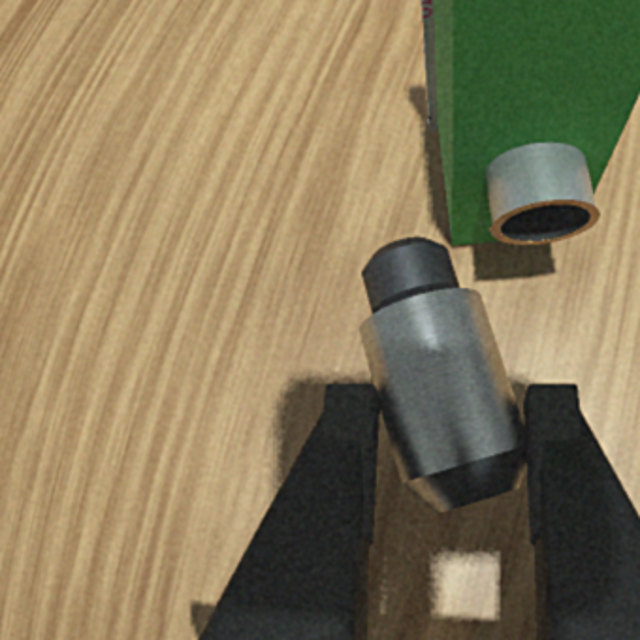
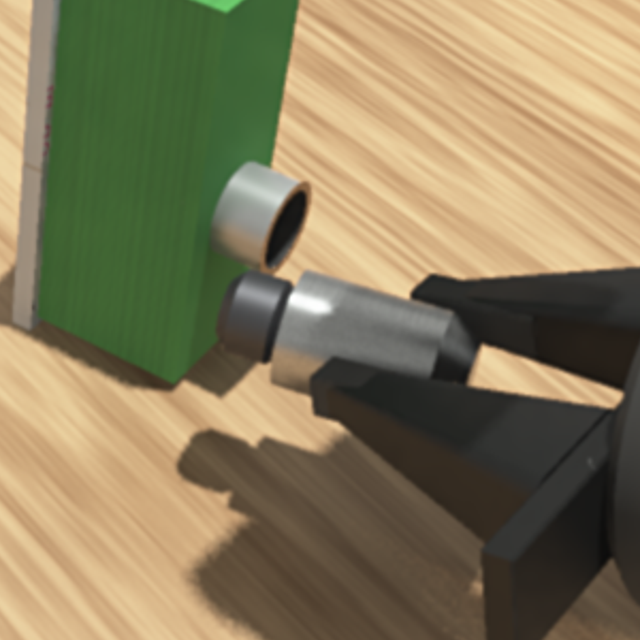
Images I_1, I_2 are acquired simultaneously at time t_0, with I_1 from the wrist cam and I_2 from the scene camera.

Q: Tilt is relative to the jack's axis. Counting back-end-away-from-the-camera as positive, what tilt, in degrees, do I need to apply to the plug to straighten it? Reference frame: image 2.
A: -7.7 degrees

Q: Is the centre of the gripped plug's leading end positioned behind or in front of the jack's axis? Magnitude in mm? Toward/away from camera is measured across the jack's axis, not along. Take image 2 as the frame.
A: in front, 22 mm

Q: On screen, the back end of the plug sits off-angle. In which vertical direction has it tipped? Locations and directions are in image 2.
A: Up

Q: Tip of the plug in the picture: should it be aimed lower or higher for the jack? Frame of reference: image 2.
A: higher
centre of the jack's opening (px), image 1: (545, 223)
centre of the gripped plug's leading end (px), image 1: (401, 251)
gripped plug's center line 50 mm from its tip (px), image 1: (474, 491)
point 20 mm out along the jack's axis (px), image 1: (561, 316)
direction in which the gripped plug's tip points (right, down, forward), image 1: [-0.29, -0.91, 0.28]
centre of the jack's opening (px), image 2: (286, 229)
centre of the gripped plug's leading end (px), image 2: (226, 307)
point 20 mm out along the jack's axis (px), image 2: (367, 265)
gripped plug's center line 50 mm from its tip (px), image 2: (462, 380)
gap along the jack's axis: 2 mm
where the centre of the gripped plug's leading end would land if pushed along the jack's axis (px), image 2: (216, 302)
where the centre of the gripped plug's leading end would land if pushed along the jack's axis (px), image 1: (400, 240)

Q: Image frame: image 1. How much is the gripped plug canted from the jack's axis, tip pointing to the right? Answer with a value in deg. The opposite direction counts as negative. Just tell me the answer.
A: -10.7
